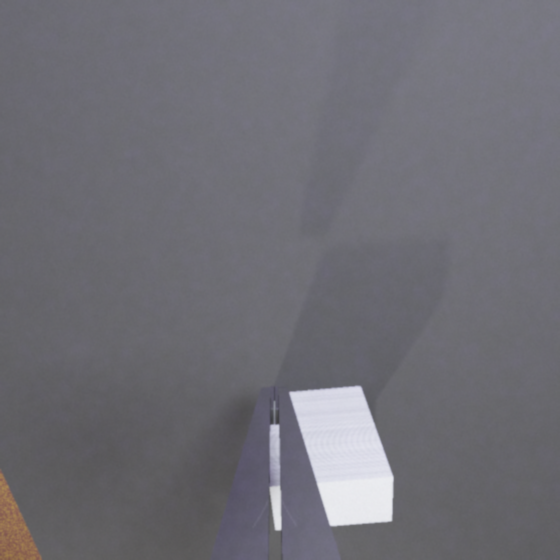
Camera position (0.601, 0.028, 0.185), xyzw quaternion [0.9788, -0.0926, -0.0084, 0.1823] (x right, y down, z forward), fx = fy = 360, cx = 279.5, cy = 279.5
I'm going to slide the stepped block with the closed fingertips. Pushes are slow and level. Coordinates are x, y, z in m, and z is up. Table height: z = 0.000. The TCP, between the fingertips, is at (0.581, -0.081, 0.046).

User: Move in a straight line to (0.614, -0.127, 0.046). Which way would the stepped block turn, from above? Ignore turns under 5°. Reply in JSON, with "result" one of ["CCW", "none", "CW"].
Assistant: {"result": "CW"}

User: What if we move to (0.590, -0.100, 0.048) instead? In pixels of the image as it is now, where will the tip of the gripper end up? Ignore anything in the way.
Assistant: (301, 425)

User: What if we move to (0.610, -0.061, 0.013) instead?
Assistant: (321, 314)
